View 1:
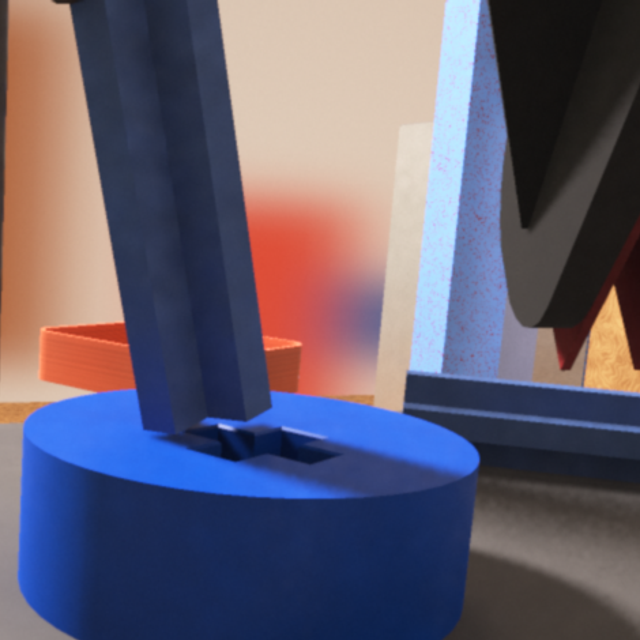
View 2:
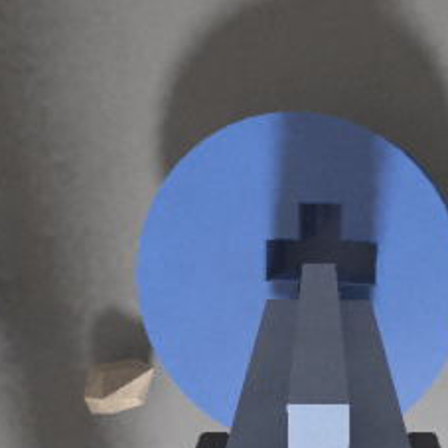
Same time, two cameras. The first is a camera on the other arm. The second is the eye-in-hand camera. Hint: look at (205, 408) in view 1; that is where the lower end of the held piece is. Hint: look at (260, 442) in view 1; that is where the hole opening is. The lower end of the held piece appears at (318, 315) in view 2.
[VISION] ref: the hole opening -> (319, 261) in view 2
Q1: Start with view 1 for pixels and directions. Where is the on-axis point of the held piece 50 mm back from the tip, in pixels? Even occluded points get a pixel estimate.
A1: (179, 241)

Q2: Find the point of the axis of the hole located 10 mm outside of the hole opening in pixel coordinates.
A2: (263, 408)

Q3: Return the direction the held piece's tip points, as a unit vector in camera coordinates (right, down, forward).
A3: [0.13, 0.96, 0.25]

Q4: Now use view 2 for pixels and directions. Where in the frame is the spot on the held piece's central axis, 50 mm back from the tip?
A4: (318, 357)

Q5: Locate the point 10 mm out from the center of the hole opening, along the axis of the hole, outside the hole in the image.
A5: (314, 264)

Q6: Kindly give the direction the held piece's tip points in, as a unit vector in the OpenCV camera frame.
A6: [-0.02, -0.31, 0.95]

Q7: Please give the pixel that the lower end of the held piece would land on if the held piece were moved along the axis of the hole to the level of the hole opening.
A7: (322, 312)

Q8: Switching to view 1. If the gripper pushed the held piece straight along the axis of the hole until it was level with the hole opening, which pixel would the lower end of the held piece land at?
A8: (203, 429)

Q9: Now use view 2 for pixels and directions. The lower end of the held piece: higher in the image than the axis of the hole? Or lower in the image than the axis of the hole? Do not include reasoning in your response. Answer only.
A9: lower

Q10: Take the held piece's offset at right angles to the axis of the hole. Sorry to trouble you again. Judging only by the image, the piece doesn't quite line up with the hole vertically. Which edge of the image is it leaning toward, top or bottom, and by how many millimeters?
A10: Bottom, 20.2 mm

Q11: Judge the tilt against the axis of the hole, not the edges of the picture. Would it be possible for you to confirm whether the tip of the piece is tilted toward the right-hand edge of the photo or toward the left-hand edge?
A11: It is tilted toward the left-hand edge.

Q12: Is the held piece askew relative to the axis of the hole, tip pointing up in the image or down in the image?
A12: up
